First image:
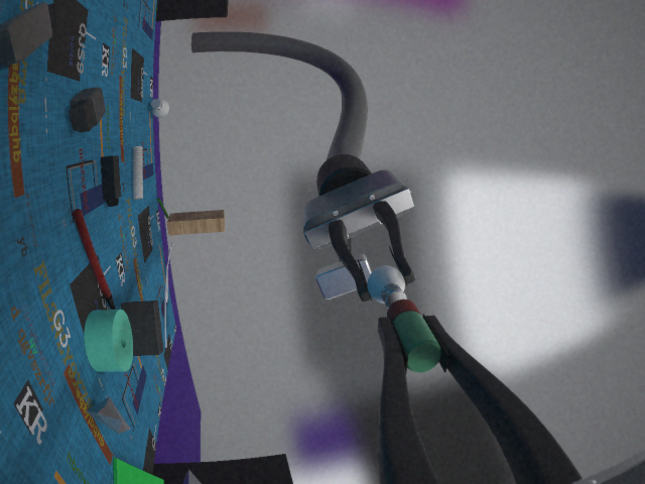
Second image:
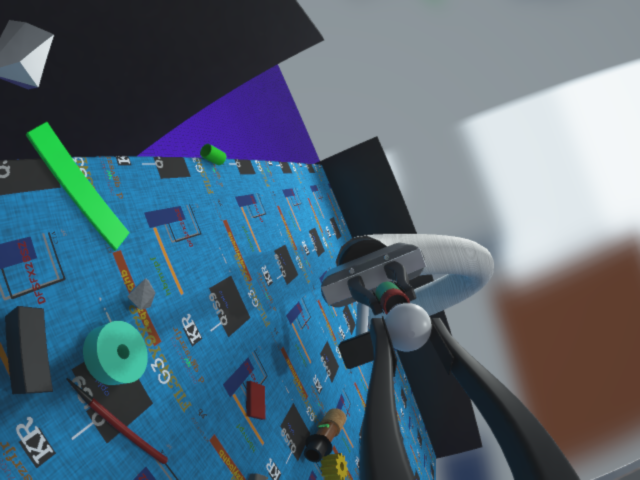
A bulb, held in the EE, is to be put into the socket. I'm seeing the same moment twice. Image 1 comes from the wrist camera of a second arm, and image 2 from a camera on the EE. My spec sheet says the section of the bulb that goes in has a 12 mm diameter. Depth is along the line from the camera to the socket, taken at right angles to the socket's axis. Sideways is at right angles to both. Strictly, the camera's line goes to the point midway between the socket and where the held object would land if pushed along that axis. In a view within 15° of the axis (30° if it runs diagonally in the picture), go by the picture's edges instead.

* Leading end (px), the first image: [396, 301]
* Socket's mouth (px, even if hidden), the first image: [402, 313]
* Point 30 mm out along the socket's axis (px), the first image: [390, 290]
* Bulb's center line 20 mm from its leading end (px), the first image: [388, 288]
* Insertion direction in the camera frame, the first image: [0.00, 0.24, -0.97]
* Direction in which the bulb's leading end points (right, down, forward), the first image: [0.04, 0.22, -0.97]
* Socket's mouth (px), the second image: [397, 305]
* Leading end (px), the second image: [399, 314]
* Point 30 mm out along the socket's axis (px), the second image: [407, 319]
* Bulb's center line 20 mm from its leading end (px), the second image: [405, 324]
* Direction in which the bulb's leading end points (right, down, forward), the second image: [0.09, -0.03, 1.00]
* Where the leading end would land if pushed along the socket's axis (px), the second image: [396, 309]
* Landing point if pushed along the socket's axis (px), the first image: [400, 309]

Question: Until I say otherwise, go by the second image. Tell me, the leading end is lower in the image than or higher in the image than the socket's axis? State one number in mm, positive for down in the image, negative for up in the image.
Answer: 2

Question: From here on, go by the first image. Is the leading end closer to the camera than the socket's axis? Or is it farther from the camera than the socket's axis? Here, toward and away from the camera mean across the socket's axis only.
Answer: Closer
